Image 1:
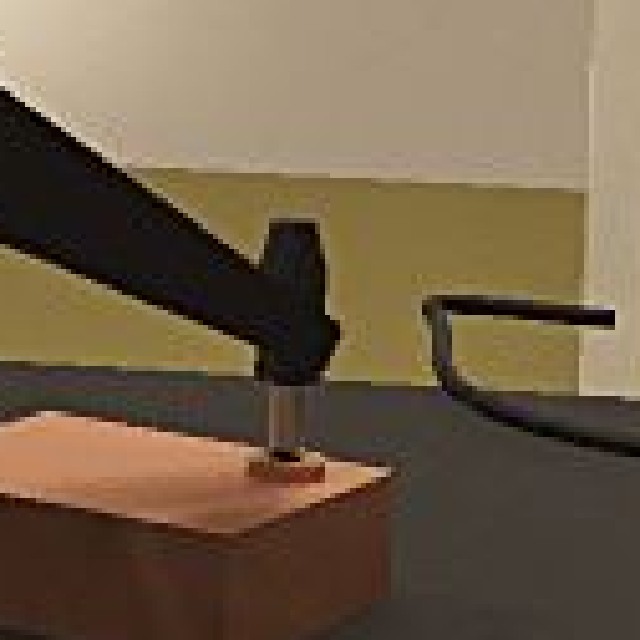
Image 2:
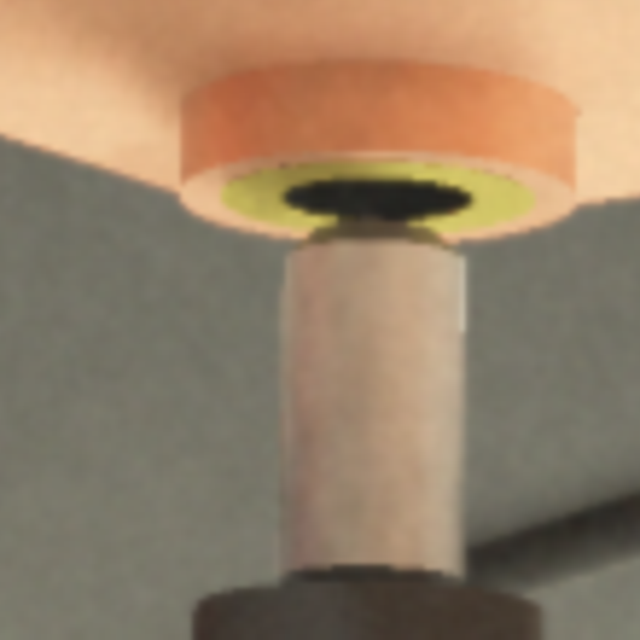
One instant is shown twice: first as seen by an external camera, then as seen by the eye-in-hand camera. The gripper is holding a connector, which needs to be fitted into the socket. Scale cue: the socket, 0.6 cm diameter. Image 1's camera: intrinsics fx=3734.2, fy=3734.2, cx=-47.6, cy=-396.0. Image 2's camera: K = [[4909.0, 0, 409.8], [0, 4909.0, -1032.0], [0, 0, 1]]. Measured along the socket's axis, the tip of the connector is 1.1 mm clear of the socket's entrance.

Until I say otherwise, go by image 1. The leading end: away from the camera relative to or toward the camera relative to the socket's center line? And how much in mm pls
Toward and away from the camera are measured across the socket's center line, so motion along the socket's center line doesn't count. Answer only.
toward, 0.1 mm

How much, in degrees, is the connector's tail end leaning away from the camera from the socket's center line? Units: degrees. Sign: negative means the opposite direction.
0
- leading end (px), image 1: [286, 450]
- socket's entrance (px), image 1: [286, 457]
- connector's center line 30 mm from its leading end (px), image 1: [293, 252]
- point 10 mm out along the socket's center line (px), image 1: [288, 391]
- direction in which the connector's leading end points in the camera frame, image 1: [-0.03, 1.00, 0.00]
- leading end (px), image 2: [374, 233]
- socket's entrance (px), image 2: [377, 198]
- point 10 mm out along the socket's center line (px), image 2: [372, 536]
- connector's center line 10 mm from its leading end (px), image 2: [369, 574]
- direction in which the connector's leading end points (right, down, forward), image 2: [0.01, -0.89, 0.46]
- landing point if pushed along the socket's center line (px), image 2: [375, 198]
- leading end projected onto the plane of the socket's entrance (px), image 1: [286, 457]
